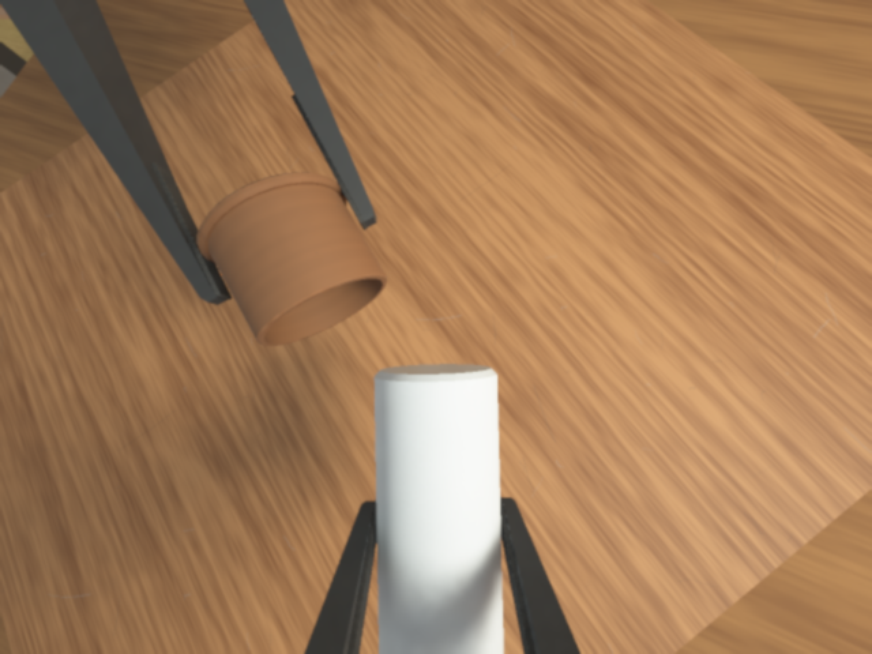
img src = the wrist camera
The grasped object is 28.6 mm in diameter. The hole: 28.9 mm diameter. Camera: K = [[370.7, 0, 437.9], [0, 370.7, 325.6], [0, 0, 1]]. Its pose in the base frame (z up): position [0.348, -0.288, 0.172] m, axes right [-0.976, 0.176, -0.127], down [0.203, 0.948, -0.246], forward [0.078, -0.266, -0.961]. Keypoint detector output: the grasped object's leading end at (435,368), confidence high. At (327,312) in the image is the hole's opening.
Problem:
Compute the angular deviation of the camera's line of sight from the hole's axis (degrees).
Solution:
75
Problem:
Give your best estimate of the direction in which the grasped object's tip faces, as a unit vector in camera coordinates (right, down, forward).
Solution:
[-0.02, -1.00, 0.02]
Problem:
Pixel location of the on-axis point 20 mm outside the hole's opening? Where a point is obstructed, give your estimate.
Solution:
(369,388)
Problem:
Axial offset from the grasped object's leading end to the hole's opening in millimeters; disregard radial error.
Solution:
24 mm
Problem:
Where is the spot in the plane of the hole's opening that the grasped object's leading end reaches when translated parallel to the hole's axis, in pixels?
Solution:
(386,283)
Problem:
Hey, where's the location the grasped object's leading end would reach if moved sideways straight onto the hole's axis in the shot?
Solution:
(377,402)
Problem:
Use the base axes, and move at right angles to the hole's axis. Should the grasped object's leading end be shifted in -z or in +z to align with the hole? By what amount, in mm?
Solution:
4 mm +z
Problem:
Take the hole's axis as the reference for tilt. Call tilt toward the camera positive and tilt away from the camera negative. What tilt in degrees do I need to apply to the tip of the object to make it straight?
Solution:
-8°
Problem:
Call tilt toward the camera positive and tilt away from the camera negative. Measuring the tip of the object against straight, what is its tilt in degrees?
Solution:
+8°
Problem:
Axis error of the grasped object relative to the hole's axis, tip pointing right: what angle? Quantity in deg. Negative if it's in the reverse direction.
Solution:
28
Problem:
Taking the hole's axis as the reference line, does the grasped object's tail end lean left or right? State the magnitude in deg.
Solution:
28 deg left
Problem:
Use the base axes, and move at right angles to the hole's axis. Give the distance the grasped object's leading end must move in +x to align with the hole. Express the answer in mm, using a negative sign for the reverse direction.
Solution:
14
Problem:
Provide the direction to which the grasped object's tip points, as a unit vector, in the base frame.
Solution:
[-0.18, -0.96, 0.23]
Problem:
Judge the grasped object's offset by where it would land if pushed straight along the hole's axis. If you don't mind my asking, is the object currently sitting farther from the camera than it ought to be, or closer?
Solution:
farther
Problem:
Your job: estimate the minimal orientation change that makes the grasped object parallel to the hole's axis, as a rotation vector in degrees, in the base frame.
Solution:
[2, 6, 29]
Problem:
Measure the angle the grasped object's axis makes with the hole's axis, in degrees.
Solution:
29
